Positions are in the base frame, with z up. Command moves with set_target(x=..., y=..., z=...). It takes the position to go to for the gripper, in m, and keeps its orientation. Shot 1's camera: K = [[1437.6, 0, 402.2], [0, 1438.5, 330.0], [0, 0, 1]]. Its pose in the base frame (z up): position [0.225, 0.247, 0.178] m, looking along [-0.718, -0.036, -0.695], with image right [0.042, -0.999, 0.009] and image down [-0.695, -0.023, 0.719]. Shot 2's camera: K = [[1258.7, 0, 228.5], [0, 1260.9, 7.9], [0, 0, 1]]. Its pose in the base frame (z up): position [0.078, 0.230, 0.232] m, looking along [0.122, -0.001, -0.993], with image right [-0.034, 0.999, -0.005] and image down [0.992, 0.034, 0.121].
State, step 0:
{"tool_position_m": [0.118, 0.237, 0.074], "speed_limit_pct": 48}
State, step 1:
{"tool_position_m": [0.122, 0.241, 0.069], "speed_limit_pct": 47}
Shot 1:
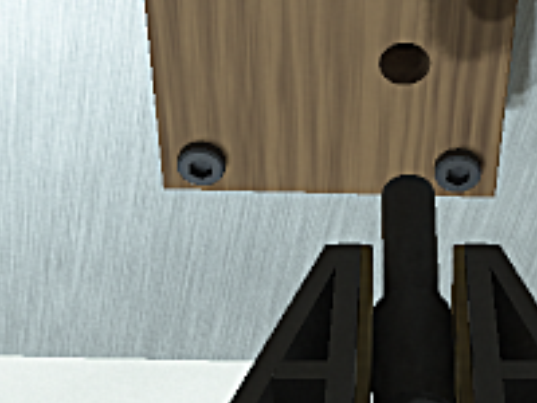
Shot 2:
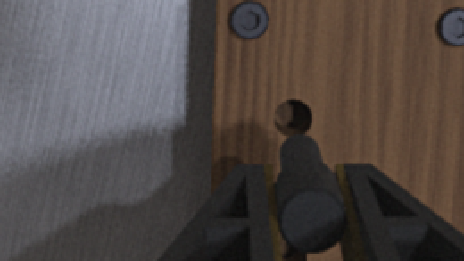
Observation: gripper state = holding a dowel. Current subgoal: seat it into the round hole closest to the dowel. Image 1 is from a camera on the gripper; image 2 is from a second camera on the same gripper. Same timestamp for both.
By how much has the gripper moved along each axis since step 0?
[0.004, 0.004, -0.005]
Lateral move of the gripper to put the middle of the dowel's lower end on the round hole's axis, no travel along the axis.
set_target(x=0.122, y=0.241, z=0.069)
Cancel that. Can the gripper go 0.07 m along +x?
set_target(x=0.192, y=0.241, z=0.069)
